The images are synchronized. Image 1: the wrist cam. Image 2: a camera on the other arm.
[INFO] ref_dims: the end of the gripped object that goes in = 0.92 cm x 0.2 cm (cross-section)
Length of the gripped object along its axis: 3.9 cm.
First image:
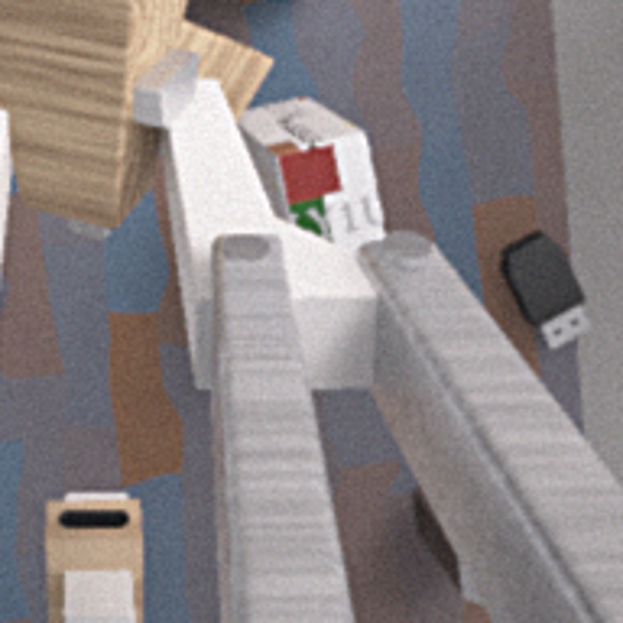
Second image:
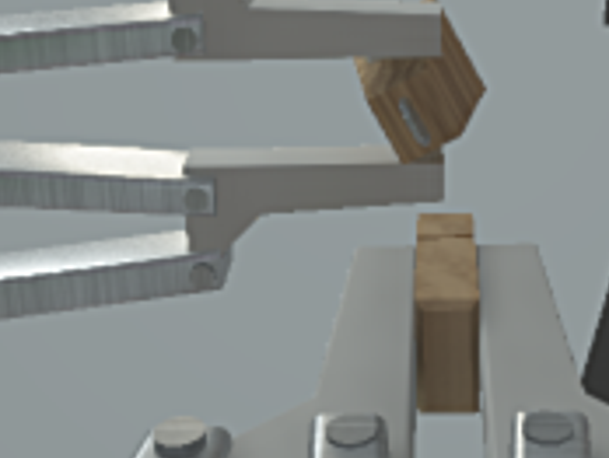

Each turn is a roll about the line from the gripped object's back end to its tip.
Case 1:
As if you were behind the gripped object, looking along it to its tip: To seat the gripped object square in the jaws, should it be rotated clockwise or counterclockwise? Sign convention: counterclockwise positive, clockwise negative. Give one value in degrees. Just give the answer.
+26.9
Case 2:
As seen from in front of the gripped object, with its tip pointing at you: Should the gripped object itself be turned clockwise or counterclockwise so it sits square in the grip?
clockwise
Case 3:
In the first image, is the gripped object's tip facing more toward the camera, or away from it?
away
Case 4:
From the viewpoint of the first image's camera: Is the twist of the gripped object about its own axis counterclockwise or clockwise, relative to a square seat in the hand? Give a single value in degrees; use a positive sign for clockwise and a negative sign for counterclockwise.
+26.9
